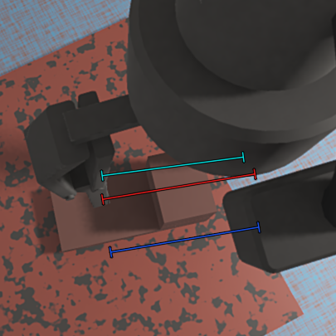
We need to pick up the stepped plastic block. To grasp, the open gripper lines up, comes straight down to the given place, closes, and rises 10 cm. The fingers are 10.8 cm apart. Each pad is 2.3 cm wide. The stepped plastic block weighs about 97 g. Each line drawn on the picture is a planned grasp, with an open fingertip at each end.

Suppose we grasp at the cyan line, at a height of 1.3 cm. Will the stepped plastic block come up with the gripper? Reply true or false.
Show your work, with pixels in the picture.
Open fingertips: [102, 175] and [243, 157]
Way in: clear.
The fingers overlap it by 2.8 cm from their tips.
Width at the pads: 3.7 cm
Once gripped, the pads press on it head-on.
Weight: about 97 g
Center of mass: [153, 196], 2.7 cm horizontally from the middle of where it's gripped
The pads can hold that.
Answer: true
